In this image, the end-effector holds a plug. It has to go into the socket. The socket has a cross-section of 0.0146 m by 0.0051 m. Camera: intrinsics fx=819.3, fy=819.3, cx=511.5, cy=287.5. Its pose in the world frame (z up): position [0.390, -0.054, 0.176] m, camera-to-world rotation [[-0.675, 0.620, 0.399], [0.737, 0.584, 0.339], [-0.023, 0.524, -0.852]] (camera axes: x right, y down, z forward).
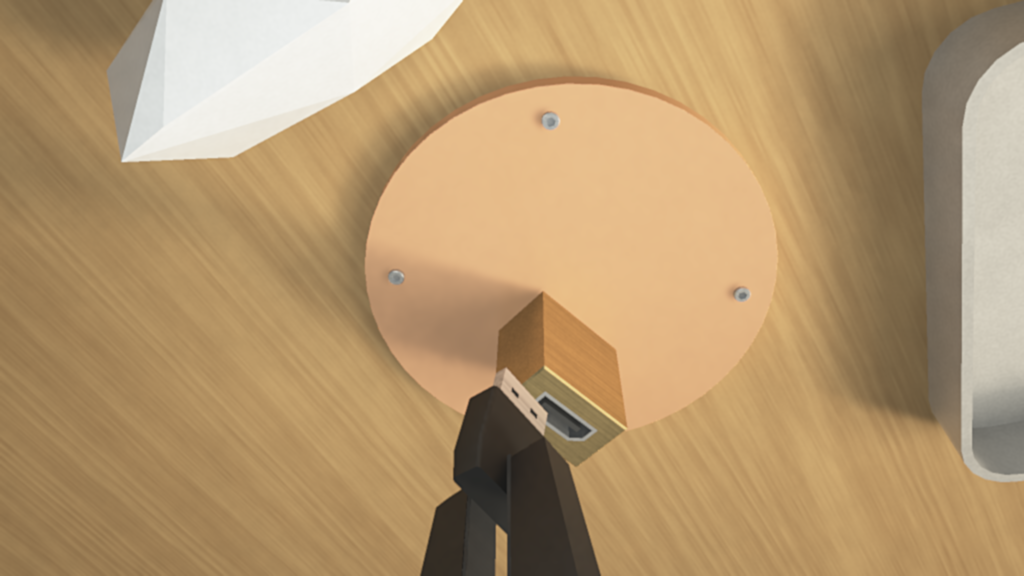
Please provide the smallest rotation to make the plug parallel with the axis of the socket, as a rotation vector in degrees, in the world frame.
[-5, -5, 0]

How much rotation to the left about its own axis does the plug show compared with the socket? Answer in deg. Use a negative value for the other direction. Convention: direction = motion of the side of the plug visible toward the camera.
-9

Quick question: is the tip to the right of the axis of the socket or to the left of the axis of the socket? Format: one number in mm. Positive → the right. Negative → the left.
-9.0

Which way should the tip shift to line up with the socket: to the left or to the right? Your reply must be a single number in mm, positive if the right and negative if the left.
9.0

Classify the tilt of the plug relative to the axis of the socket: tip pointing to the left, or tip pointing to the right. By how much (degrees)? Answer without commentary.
Right, 7°

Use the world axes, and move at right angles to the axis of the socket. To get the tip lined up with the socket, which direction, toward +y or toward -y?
+y

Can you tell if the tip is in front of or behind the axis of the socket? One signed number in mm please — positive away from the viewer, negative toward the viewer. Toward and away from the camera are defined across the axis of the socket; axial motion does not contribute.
-13.0

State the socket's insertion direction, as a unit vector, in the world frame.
[0.00, 0.00, -1.00]

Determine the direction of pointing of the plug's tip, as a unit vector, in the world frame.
[-0.08, 0.09, -0.99]
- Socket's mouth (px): [561, 419]
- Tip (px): [518, 394]
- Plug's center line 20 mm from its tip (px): [503, 461]
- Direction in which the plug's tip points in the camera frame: [0.15, -0.52, 0.84]
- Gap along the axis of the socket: 7.2 mm
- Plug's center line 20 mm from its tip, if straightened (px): [517, 462]
